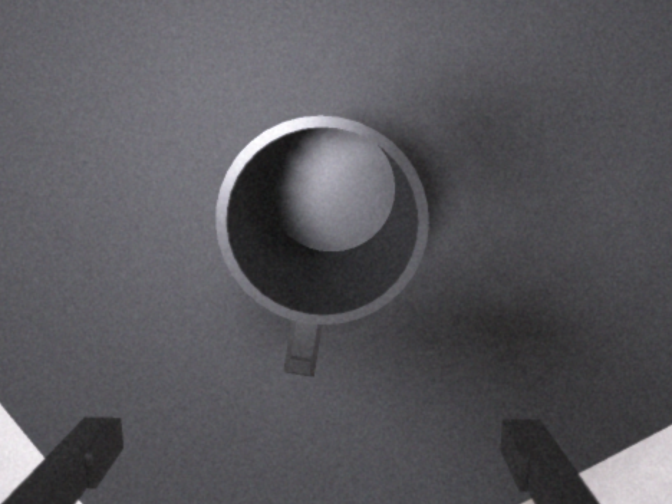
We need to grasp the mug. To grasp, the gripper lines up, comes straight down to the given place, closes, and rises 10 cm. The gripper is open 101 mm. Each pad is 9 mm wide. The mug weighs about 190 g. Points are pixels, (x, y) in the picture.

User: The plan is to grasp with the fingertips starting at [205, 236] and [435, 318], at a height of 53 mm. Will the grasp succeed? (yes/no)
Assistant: yes
